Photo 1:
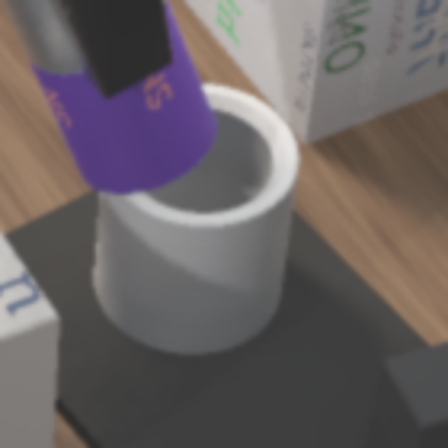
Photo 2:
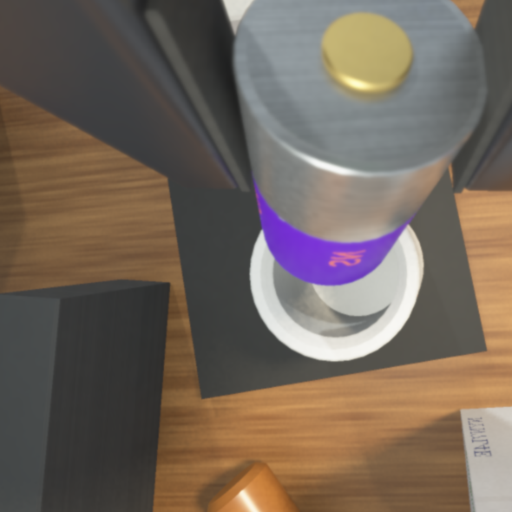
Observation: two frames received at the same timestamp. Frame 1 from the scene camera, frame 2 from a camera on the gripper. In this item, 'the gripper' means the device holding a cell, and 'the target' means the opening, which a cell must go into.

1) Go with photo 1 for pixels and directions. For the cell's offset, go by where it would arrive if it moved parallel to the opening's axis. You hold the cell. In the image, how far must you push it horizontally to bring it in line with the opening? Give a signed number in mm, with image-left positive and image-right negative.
-9 mm
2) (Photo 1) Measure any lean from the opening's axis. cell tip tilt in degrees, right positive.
23
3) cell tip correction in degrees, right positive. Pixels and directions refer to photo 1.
-23
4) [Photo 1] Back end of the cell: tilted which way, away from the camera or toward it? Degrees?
Away from the camera, 6°
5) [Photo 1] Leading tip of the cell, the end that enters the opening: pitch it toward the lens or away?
Away
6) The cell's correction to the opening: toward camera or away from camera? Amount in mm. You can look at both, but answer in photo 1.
Away from camera, 5 mm.
